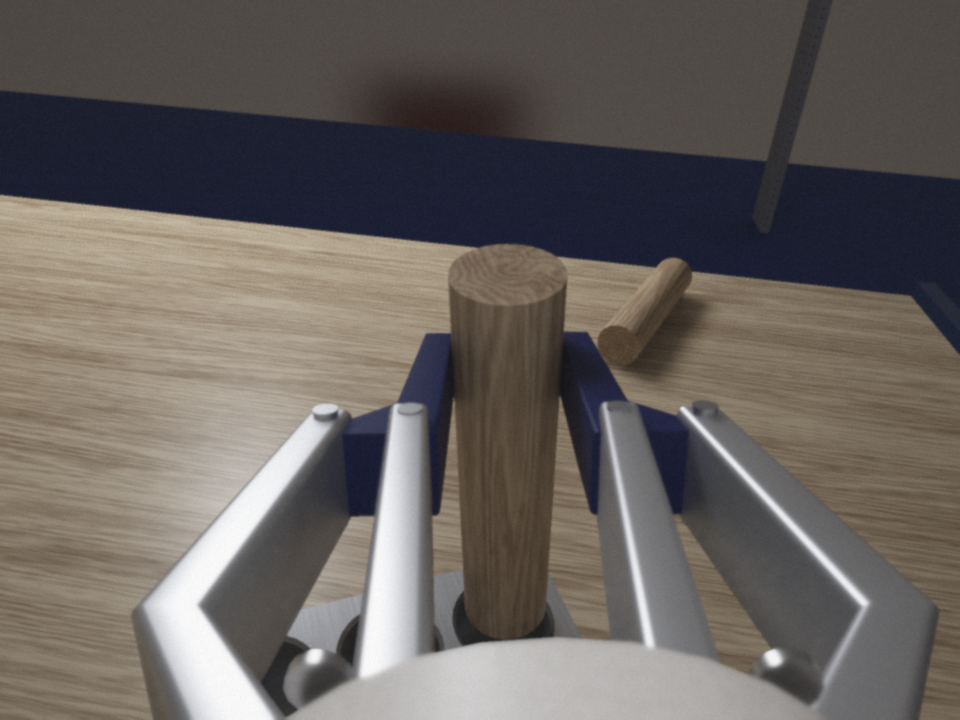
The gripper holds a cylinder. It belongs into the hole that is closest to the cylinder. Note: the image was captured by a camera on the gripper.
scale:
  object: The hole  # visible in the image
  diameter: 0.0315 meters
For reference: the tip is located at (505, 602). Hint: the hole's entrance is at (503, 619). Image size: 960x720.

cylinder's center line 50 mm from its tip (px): (505, 500)
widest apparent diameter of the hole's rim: 96 px
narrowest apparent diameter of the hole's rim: 83 px
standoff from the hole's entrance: 3.5 mm
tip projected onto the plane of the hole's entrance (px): (504, 608)
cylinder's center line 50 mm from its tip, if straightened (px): (524, 500)
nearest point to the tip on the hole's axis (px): (504, 613)
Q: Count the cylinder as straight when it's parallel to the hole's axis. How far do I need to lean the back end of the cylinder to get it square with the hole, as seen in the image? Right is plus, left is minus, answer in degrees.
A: 6°
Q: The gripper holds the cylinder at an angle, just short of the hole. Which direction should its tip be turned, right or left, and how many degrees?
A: Left, 6 degrees
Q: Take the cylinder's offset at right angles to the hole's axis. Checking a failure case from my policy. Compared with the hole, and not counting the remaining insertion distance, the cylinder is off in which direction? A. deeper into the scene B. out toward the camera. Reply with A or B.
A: A
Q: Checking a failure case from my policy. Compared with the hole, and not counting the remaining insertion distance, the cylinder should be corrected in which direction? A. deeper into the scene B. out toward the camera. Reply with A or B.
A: B
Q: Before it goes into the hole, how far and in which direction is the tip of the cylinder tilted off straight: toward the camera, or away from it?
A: 2° away from the camera
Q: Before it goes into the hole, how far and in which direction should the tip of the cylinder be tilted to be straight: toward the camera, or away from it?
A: 2° toward the camera
